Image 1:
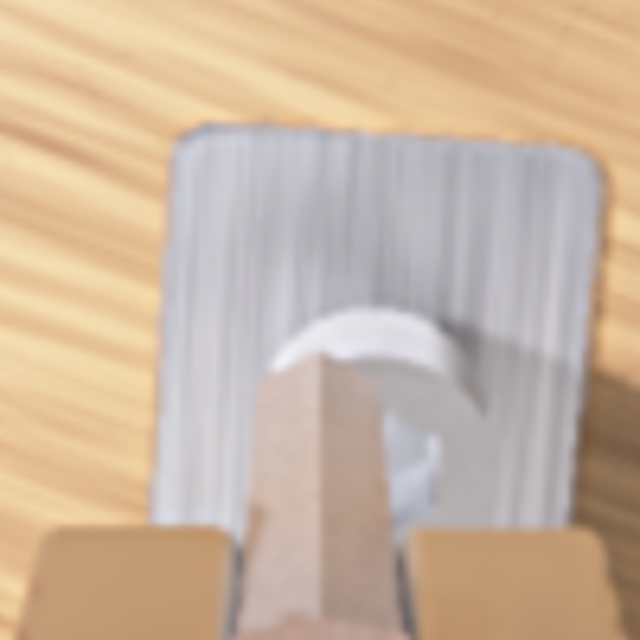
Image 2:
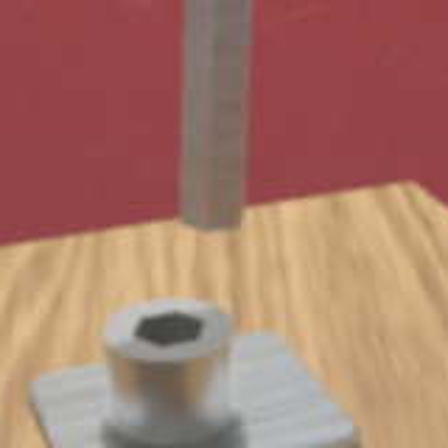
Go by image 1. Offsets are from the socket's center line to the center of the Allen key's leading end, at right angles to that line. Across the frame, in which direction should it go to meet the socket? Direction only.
right
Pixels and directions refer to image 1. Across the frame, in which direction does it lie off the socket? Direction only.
left
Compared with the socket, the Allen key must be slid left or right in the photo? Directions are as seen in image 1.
Right
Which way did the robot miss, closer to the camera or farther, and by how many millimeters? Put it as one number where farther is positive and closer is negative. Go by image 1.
-8 mm
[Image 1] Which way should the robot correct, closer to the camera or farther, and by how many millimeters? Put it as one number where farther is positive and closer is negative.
+8 mm
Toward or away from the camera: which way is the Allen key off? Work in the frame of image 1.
Toward the camera
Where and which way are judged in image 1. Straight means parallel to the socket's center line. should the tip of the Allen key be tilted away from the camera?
no
